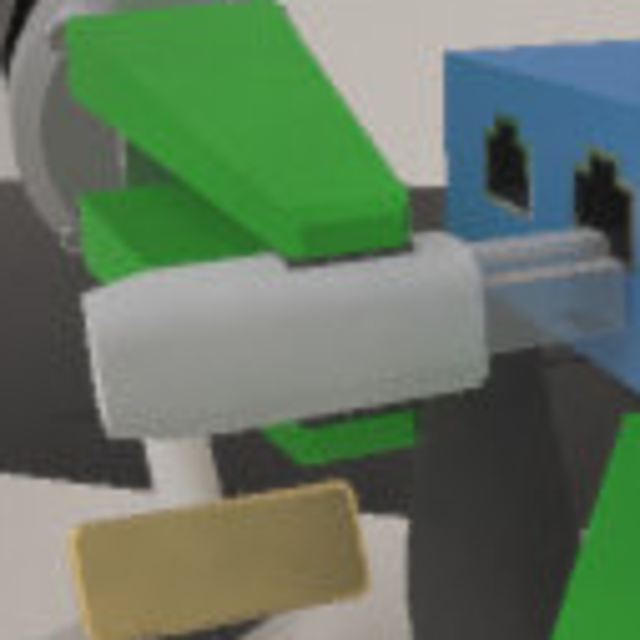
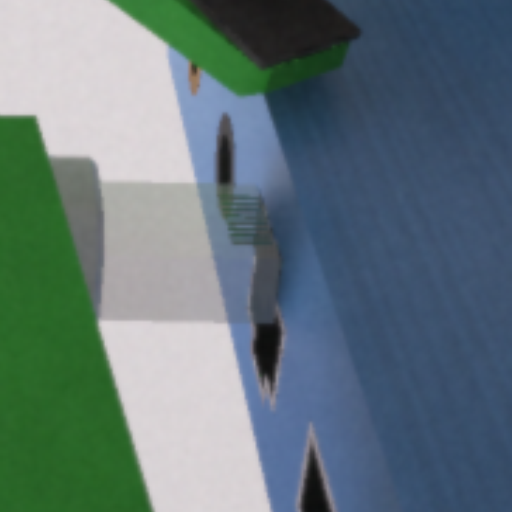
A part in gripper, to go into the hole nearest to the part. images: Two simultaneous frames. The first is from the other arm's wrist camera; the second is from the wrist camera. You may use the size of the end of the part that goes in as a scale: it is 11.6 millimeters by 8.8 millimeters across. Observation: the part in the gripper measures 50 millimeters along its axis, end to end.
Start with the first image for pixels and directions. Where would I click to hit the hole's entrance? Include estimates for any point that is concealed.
(603, 215)
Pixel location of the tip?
(600, 285)
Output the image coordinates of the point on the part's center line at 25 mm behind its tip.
(363, 322)
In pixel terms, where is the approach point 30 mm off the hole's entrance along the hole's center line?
(312, 254)
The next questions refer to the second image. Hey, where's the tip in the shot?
(266, 252)
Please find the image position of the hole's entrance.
(265, 319)
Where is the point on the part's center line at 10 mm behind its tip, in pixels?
(152, 249)
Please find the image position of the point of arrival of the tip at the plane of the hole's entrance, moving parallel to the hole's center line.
(273, 252)
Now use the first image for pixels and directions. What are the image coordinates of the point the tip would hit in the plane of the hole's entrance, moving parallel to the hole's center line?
(605, 284)
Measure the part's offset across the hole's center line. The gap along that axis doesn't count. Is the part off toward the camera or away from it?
away
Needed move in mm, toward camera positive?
1.6 mm
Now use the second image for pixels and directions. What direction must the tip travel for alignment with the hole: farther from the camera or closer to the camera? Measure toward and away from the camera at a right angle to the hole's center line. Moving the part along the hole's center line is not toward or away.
farther
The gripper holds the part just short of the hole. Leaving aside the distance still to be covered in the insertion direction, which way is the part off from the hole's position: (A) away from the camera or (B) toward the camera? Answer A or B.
B
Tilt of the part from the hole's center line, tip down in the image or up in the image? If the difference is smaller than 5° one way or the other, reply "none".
none
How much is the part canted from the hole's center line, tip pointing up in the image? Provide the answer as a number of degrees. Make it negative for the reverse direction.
0
